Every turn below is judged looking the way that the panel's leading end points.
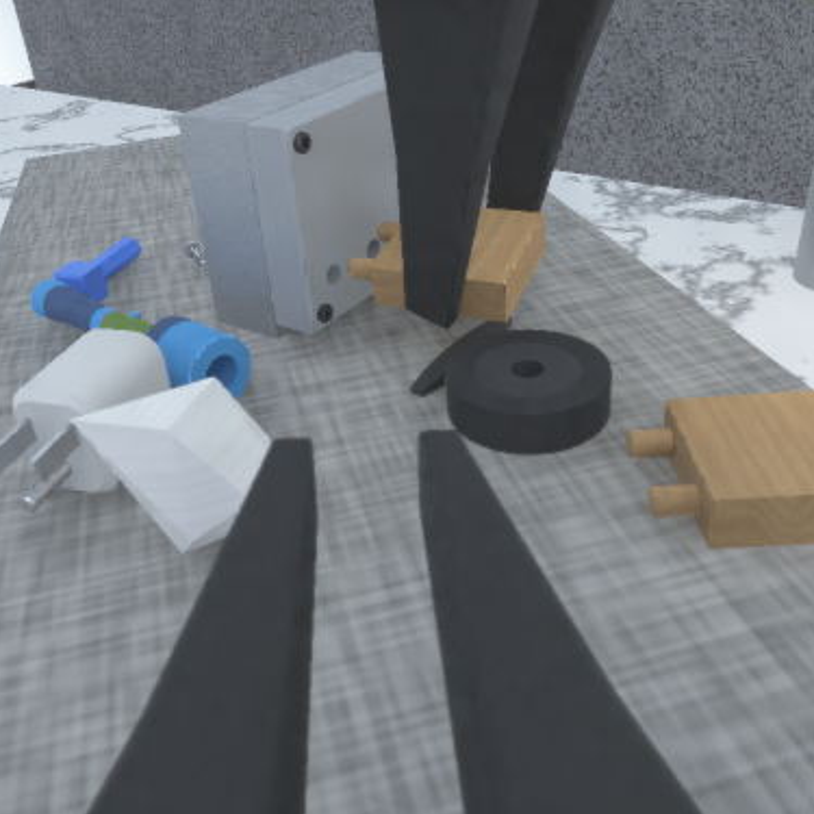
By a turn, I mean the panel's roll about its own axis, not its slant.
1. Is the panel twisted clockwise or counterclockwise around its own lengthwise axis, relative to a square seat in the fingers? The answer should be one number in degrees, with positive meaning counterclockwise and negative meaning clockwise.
0
